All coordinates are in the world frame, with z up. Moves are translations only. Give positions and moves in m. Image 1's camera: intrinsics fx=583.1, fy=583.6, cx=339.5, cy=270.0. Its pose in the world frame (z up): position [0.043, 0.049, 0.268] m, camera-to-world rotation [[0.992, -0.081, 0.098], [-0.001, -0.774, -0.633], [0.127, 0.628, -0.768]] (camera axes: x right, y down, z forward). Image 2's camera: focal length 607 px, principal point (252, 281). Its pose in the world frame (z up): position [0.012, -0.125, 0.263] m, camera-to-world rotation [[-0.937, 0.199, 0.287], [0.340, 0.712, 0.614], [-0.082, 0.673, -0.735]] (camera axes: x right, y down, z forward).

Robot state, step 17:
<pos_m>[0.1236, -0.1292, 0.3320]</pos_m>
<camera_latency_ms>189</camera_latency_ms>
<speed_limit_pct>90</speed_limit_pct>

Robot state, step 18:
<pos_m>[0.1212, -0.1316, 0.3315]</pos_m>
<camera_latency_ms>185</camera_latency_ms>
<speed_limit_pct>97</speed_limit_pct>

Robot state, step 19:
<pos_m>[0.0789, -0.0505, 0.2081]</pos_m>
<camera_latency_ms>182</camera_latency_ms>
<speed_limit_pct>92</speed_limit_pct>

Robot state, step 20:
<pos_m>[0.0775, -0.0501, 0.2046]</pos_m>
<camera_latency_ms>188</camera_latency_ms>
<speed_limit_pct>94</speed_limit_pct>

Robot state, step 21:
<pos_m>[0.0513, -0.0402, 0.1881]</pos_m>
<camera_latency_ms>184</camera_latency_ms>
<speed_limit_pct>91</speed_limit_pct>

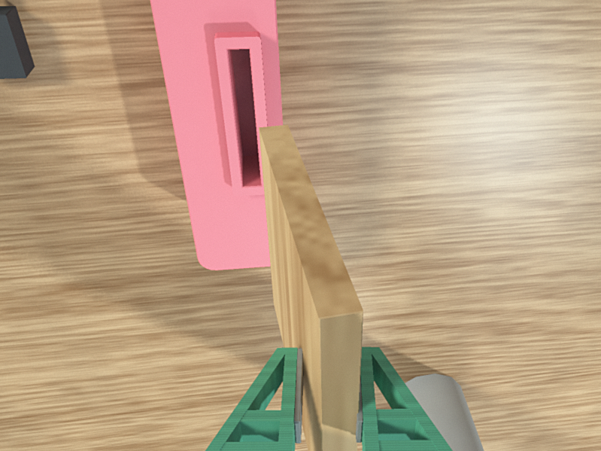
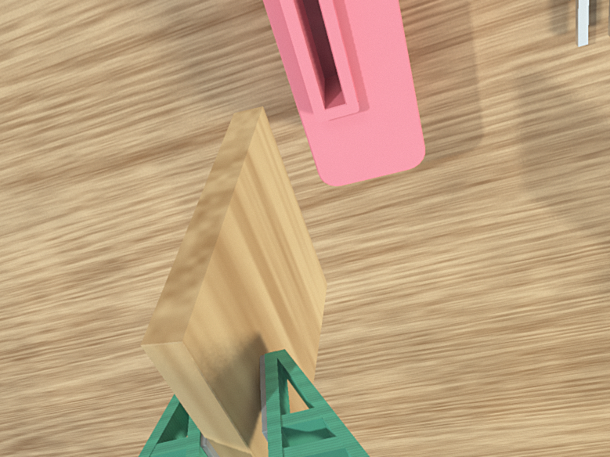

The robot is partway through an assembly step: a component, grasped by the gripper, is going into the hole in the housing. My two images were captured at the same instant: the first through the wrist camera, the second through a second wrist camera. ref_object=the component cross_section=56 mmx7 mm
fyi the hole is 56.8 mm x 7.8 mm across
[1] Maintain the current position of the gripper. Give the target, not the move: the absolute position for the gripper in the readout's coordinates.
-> [0.0513, -0.0402, 0.1881]
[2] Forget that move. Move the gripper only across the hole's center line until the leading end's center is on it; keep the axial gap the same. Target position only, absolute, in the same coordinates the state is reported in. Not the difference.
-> [0.0414, -0.0501, 0.1881]
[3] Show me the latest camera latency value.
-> 184 ms
